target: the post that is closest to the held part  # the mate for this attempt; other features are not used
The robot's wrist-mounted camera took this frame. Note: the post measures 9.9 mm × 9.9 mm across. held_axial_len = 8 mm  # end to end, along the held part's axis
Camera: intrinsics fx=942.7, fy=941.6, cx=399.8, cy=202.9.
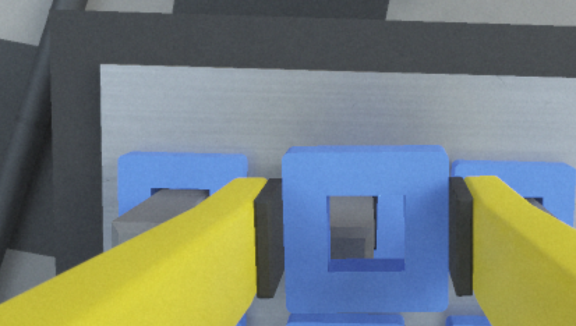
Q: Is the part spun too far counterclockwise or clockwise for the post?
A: Counterclockwise

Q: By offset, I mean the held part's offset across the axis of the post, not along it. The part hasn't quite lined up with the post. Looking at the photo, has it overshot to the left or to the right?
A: It has overshot to the right.

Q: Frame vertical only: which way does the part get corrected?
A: Toward the bottom

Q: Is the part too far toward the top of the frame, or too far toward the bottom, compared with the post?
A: Too far toward the top

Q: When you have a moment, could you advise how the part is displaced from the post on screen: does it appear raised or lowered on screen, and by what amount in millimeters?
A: Raised, 7.0 mm
